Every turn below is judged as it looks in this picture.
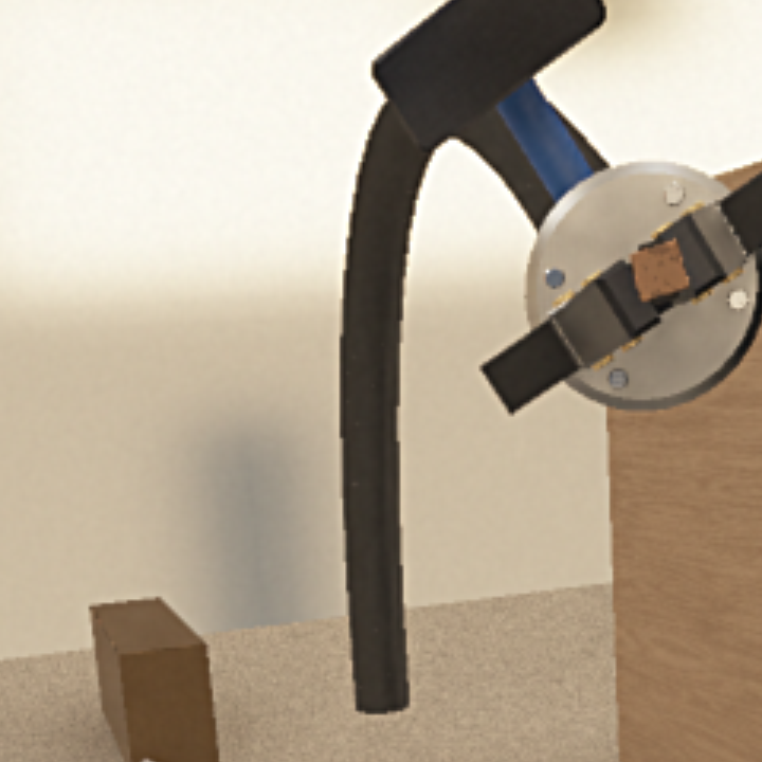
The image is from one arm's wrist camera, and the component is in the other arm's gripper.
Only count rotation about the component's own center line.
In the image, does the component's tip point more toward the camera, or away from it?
Toward

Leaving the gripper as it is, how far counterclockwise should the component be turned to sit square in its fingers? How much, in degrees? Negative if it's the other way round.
17
